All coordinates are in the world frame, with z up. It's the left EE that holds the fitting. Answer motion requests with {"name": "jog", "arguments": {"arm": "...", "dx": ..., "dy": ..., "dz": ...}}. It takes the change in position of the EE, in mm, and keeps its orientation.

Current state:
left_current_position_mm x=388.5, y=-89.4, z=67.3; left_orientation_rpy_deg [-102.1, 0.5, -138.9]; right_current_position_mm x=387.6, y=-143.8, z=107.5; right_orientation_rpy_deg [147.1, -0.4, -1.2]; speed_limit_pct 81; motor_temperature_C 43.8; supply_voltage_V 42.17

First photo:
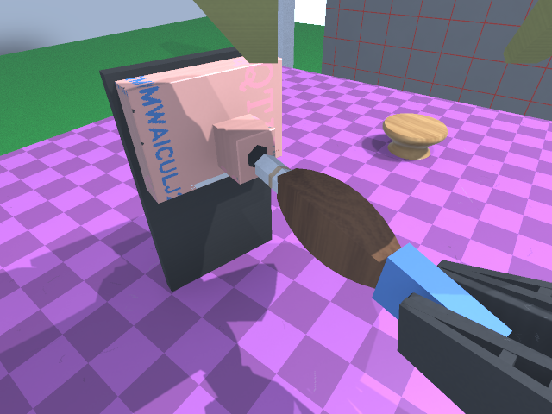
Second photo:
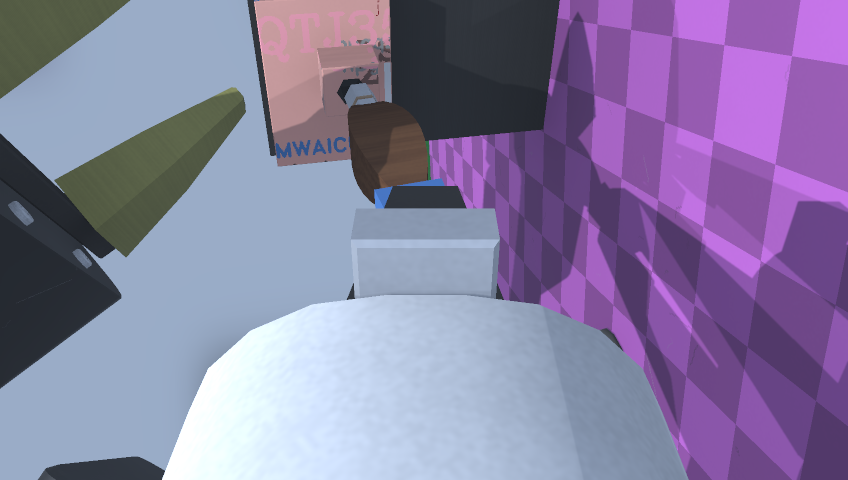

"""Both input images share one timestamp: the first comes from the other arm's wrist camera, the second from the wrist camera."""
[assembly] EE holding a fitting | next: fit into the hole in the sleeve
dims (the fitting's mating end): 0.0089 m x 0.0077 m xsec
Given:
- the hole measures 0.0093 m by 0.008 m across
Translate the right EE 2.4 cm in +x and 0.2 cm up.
{"name": "jog", "arguments": {"arm": "right", "dx": 24.0, "dy": 0.0, "dz": 2.0}}
